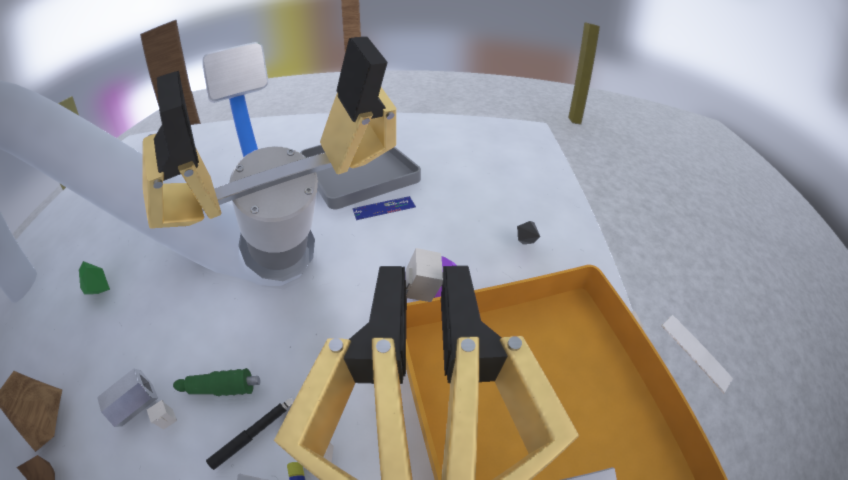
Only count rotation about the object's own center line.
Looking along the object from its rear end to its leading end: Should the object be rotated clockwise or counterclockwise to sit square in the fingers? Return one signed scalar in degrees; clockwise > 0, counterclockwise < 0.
-19
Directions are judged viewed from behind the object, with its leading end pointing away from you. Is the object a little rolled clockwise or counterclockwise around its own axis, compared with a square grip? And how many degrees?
19 degrees clockwise
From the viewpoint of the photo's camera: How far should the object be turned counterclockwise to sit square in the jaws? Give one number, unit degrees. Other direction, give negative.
19
